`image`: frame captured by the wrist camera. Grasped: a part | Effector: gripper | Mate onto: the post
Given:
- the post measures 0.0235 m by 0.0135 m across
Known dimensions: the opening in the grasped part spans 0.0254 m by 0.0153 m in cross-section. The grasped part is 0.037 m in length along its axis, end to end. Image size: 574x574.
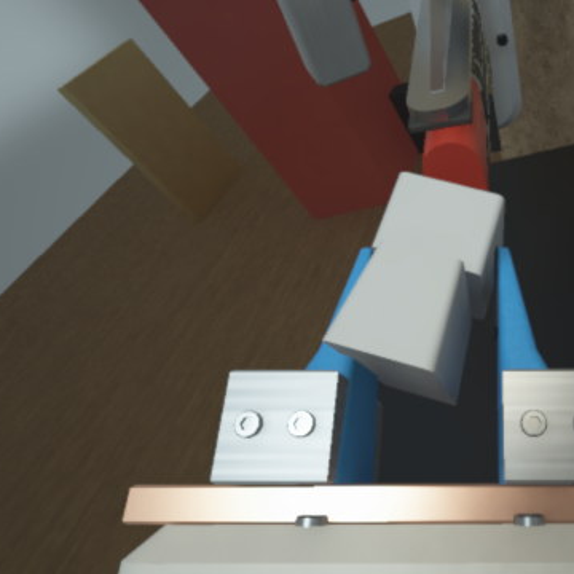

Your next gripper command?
Swing the part's rear end 16° right and 25° closer to the camera, pivoting on its leading end. Turn it 12° counterclockwise, as seen from its rear end. Shift the part 0.7 mm closer to the camera. Then slide it straight on.
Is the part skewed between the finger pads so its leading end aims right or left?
right
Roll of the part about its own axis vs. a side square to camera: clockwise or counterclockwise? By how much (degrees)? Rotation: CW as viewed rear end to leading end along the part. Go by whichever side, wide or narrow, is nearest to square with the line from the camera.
12° counterclockwise
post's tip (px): (457, 187)
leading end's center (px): (457, 219)
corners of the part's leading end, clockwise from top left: (399, 169), (505, 195), (502, 258), (420, 237)
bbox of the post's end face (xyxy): [422, 142, 489, 226]
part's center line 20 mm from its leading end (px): (429, 303)
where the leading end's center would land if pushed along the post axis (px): (457, 190)
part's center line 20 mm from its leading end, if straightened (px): (455, 285)
